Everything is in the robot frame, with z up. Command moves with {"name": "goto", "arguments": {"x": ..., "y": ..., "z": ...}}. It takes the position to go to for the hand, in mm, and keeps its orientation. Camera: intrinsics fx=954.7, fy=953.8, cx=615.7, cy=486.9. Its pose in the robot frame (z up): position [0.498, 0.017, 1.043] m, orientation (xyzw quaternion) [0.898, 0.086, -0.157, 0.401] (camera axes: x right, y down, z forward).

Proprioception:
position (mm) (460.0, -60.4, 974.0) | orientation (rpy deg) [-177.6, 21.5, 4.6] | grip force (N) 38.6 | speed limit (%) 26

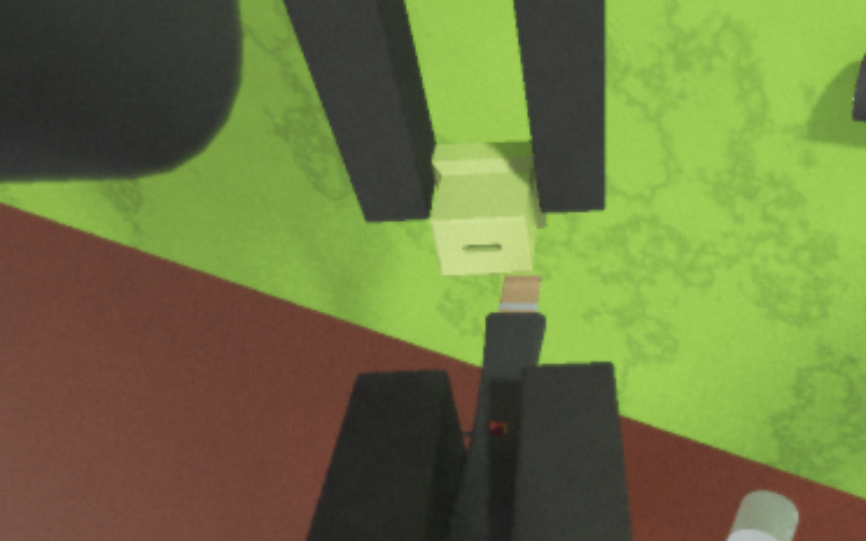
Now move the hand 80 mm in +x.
{"name": "goto", "arguments": {"x": 540.0, "y": -60.4, "z": 974.0}}
